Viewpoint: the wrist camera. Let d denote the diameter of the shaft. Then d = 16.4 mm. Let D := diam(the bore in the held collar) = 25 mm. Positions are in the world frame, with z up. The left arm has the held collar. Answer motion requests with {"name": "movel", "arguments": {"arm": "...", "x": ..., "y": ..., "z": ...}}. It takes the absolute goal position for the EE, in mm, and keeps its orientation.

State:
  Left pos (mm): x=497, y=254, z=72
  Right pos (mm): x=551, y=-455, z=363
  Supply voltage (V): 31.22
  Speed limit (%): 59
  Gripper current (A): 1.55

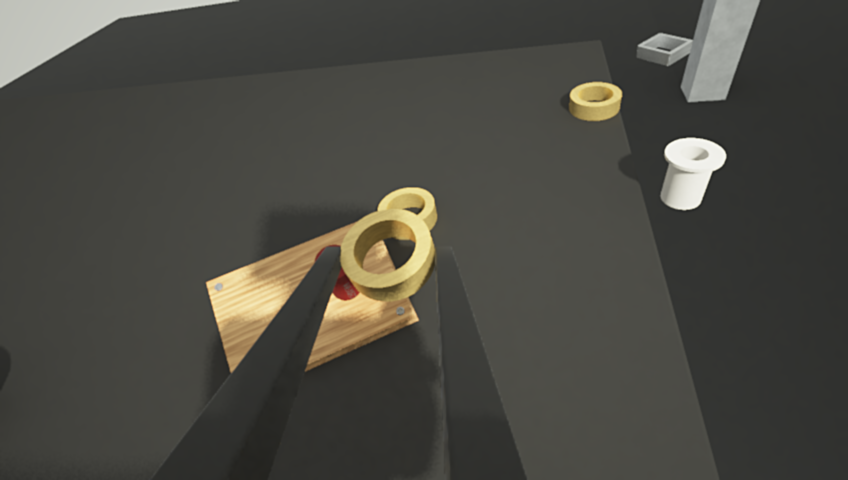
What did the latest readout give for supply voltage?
31.22 V
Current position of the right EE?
x=551, y=-455, z=363
